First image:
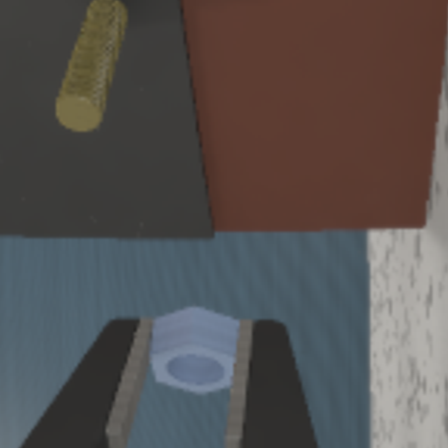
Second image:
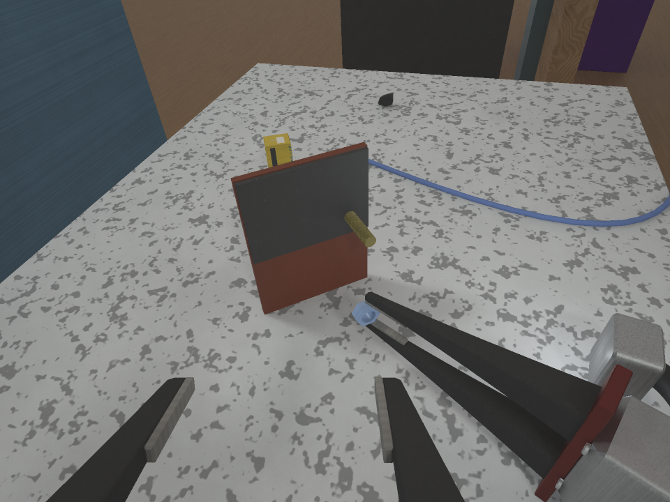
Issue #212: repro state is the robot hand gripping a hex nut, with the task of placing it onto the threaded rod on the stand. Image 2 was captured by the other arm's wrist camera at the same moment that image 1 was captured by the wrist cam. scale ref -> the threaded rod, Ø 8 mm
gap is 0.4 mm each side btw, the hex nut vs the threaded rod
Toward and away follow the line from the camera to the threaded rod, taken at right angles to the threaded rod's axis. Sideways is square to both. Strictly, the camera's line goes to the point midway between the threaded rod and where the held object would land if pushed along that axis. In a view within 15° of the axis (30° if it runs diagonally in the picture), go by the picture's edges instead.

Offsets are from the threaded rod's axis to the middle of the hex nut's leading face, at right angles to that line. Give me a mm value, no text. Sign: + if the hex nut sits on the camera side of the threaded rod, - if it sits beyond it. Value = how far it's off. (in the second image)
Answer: -10.4
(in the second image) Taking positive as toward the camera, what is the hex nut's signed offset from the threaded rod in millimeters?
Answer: -10.4 mm
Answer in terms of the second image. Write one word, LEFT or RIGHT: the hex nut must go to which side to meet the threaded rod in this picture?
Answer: RIGHT
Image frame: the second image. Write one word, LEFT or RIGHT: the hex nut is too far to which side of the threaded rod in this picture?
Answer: LEFT
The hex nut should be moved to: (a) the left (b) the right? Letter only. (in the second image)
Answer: b
